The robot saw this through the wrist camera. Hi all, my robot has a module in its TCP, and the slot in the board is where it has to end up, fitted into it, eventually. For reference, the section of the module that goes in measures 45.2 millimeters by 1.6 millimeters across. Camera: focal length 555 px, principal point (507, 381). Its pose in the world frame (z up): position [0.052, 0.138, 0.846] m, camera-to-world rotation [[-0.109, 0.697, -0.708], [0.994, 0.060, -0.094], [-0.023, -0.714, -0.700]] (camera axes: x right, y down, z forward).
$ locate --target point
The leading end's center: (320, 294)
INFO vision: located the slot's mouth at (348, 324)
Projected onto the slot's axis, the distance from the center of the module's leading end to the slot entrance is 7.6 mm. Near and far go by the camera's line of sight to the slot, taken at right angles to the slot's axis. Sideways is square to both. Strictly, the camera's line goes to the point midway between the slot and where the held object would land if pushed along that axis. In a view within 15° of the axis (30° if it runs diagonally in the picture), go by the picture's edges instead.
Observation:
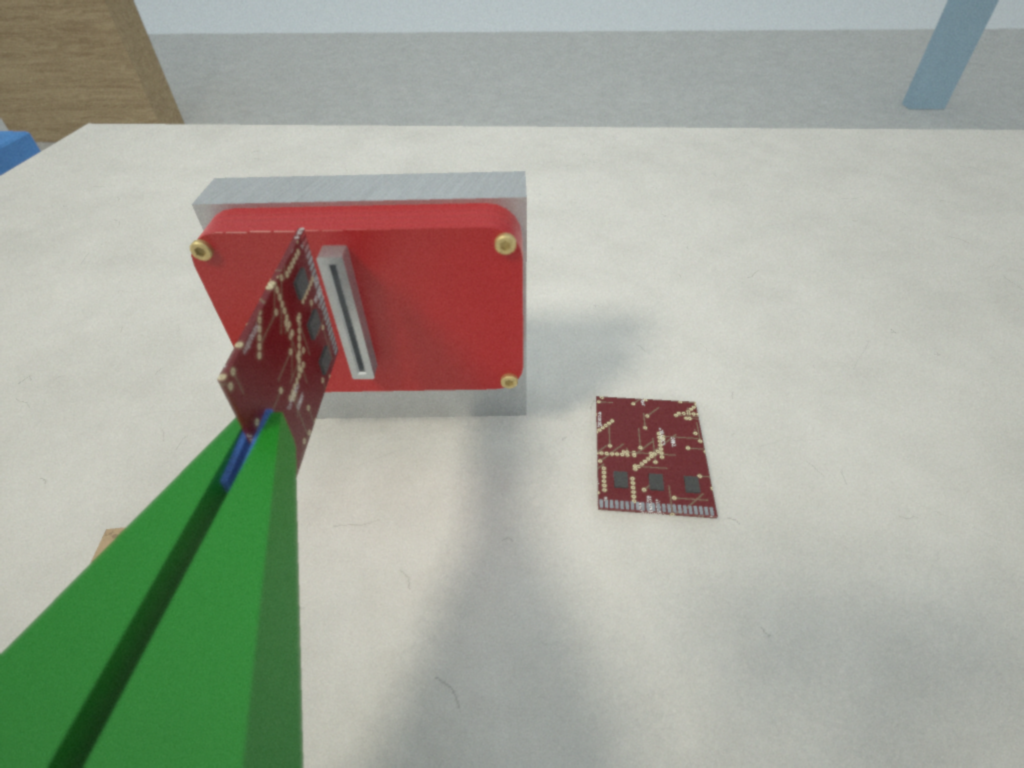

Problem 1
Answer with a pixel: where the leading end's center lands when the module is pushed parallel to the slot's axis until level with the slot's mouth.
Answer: (326, 280)
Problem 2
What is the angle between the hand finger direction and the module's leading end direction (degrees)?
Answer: 0
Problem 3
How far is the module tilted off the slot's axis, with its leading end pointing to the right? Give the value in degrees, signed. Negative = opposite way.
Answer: 0
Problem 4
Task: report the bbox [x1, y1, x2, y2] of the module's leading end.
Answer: [298, 228, 338, 349]
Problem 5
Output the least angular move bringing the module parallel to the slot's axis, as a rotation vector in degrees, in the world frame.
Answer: [0, 0, 0]
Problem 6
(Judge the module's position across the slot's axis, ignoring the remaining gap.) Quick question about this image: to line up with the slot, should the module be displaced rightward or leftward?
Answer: It should be displaced rightward.
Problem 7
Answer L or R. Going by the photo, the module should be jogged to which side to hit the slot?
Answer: R
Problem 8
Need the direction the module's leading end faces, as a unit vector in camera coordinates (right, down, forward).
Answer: [0.00, -0.70, 0.71]
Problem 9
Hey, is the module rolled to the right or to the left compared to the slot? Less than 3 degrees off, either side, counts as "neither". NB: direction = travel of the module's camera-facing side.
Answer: neither
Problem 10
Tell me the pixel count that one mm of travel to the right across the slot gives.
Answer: 3.1
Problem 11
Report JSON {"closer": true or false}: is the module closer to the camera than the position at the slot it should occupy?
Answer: {"closer": true}
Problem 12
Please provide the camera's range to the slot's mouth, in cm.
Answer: 19.6 cm
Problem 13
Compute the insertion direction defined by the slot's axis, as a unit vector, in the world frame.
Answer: [-0.99, -0.11, 0.00]
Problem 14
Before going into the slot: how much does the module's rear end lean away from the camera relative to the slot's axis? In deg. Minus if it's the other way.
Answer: 0
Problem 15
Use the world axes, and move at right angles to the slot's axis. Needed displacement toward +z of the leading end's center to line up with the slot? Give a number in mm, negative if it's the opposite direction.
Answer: -17.6
